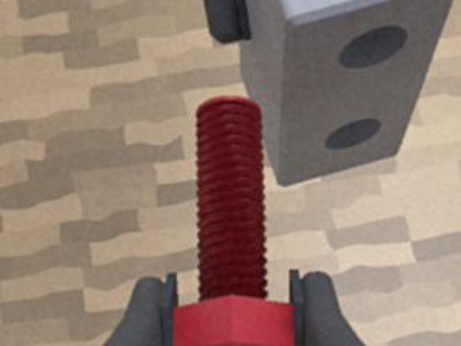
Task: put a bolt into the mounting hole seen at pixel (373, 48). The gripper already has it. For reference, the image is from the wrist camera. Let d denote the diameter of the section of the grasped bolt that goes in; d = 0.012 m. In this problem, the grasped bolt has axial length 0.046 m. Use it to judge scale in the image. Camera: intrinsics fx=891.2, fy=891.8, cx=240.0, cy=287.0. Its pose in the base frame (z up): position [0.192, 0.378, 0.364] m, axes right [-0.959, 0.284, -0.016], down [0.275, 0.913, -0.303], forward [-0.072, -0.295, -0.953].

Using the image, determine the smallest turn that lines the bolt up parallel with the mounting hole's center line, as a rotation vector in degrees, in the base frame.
[-2, 0, 15]

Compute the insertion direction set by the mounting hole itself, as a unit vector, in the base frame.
[0.00, -1.00, 0.03]

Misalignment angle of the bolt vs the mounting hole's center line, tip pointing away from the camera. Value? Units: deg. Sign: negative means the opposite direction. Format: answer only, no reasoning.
5

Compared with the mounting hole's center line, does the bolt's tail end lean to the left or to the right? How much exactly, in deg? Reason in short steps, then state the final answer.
Tip at (228, 110)
30 mm back along its center line: (232, 271)
If it were straight, that would be at (278, 266)
The difference has a component of 43.9 px to the left
At about 5.96 px/mm, that's 43.9 / 5.96 = 7.4 mm
Its tail end leans asin(7.4 / 30) = 14° that way, so its tip points to the right
Final answer: 14 degrees left

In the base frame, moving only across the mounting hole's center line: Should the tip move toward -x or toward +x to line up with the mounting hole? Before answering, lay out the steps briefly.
Move to the right ≈ 27.2 mm, along [-0.98, 0.01, 0.22]
Move further from the camera ≈ 0.4 mm, along [-0.22, -0.03, -0.98]
x: 27.2 × -0.98 + 0.4 × -0.22 = -26.7 mm
Final answer: -x

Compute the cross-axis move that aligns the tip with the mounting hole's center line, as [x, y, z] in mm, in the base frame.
[-26.6, 0.2, 5.5]
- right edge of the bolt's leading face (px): (260, 106)
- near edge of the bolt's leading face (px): (220, 94)
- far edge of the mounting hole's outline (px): (375, 64)
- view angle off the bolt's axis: 61 degrees
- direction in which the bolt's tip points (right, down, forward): [-0.03, -0.95, 0.31]
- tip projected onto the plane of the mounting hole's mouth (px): (226, 103)
